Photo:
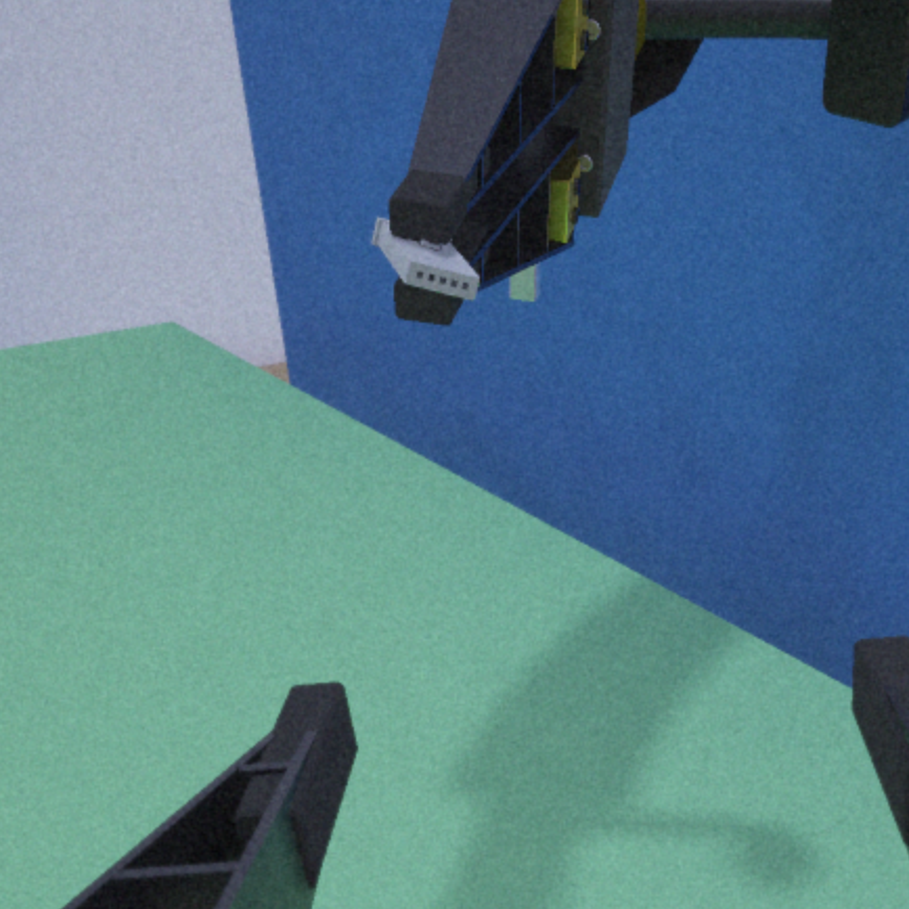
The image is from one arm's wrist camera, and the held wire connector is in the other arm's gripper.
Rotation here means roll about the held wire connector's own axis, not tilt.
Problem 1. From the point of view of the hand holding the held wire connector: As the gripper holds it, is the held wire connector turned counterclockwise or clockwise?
Counterclockwise
